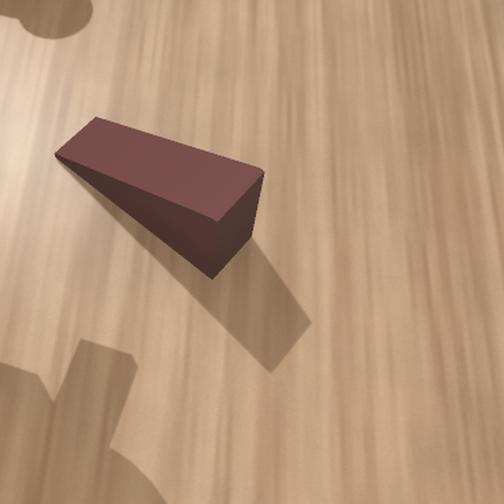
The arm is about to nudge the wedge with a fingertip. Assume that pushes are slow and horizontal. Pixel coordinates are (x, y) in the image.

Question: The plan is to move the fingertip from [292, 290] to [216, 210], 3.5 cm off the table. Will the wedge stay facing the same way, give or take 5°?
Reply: Yes
